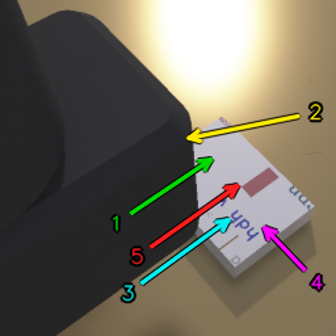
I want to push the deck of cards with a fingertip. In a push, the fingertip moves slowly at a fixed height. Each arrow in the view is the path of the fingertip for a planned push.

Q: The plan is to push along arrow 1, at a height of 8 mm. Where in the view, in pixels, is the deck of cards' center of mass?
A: [228, 192]

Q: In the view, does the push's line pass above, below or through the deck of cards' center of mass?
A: Above it

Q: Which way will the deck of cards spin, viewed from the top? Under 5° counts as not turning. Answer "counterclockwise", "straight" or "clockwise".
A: clockwise
